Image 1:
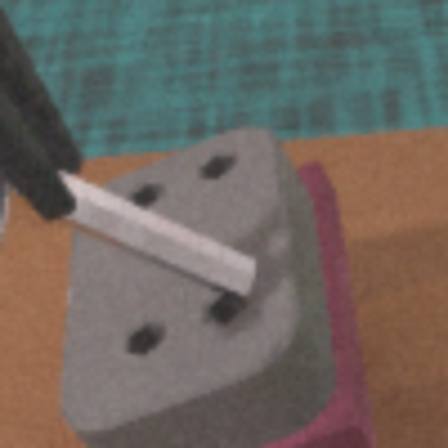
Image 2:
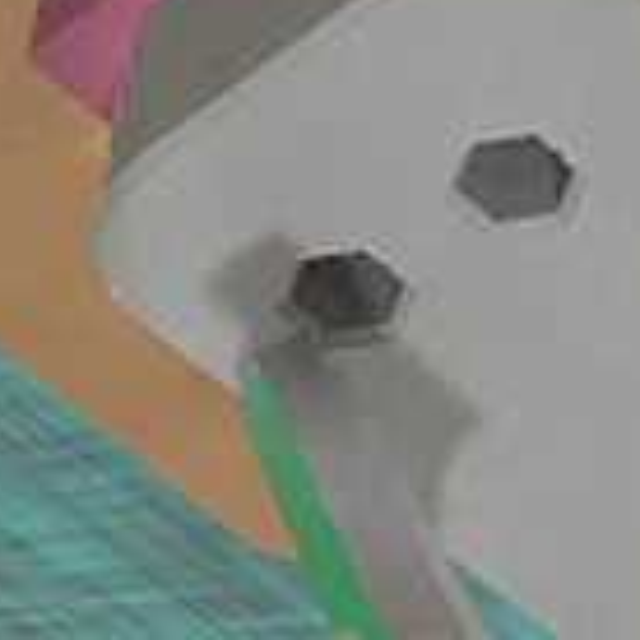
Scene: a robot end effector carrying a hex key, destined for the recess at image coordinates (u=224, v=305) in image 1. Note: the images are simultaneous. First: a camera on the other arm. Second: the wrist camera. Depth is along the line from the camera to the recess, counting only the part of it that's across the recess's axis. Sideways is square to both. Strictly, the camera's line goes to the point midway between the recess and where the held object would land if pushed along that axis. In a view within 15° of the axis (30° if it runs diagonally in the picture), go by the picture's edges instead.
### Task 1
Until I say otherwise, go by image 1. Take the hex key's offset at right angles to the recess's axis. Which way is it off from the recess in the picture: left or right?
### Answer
Right

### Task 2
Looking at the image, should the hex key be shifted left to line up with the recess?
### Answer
Yes

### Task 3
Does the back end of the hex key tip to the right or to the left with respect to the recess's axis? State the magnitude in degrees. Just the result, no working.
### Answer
Left, 29°

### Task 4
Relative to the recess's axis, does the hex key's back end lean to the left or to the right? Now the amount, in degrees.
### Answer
Left, 29°
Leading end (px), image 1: (246, 280)
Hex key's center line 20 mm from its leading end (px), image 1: (154, 239)
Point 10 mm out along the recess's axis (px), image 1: (200, 269)
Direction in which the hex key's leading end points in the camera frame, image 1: [0.81, 0.40, 0.43]
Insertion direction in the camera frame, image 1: [0.42, 0.71, 0.57]
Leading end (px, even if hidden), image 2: (287, 384)
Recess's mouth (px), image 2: (346, 301)
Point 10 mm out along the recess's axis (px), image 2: (338, 424)
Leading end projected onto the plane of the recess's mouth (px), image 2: (291, 345)
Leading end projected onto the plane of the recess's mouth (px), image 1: (254, 292)

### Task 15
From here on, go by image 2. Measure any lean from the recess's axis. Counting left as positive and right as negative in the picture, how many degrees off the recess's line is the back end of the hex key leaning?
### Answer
-17°

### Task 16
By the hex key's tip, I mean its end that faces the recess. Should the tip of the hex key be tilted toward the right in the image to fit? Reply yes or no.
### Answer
yes
